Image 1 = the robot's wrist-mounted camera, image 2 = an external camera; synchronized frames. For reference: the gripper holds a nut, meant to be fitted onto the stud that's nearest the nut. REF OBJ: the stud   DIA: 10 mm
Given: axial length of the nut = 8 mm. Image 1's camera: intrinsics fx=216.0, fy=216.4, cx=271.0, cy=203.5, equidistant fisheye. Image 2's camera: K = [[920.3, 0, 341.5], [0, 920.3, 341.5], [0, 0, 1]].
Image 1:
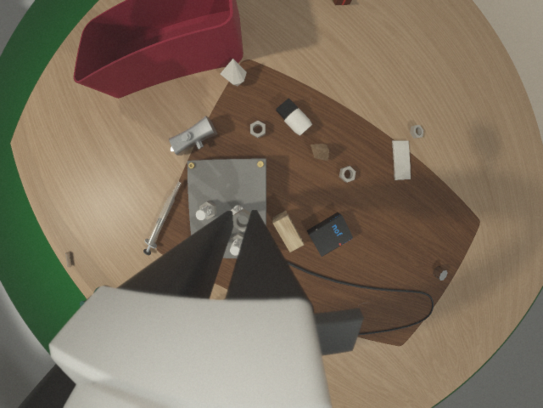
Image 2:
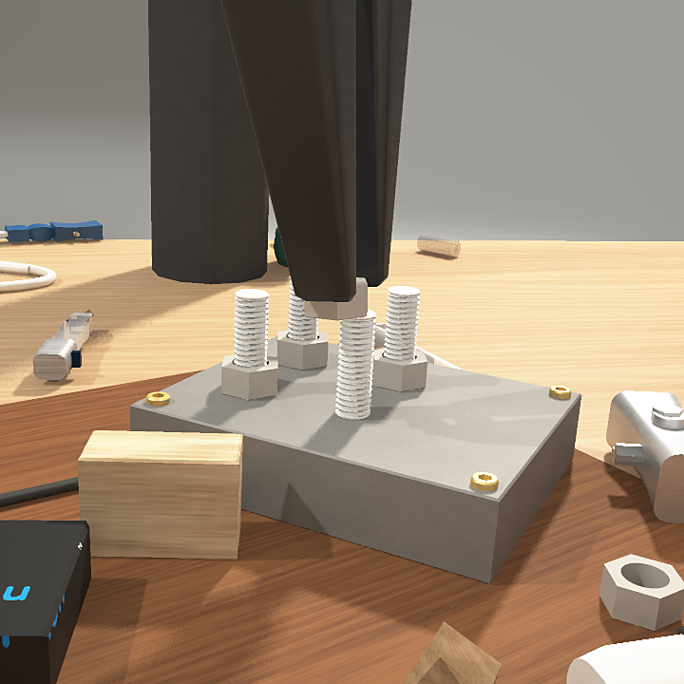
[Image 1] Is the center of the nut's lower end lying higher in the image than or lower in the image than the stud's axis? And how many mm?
Lower, 2.2 mm
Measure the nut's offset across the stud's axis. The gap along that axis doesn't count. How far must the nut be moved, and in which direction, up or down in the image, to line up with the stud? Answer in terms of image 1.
2.2 mm up
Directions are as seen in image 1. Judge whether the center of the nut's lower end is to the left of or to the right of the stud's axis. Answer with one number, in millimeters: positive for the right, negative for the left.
+9.6
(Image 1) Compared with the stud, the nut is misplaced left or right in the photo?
Right
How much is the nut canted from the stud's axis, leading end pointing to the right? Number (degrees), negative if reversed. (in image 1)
+2
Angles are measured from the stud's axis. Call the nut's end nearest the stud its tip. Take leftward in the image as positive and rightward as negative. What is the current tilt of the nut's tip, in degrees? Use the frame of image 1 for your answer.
-2°
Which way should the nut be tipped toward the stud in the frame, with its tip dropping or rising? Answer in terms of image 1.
dropping
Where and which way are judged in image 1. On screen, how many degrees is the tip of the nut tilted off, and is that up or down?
4°, up
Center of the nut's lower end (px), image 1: (243, 218)
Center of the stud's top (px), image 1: (233, 215)
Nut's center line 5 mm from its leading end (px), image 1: (243, 220)
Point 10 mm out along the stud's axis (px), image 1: (231, 218)
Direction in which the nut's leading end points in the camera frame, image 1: [0.04, -0.23, 0.97]
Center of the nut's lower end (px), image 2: (335, 313)
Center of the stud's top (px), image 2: (358, 312)
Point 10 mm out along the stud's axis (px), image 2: (360, 276)
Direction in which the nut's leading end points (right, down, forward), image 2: [-0.01, 0.97, 0.23]
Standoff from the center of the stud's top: 1.6 mm
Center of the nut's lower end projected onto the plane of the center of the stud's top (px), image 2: (334, 319)
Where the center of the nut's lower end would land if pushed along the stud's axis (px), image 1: (244, 218)
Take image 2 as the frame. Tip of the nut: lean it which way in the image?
Left
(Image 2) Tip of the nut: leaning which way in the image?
Right
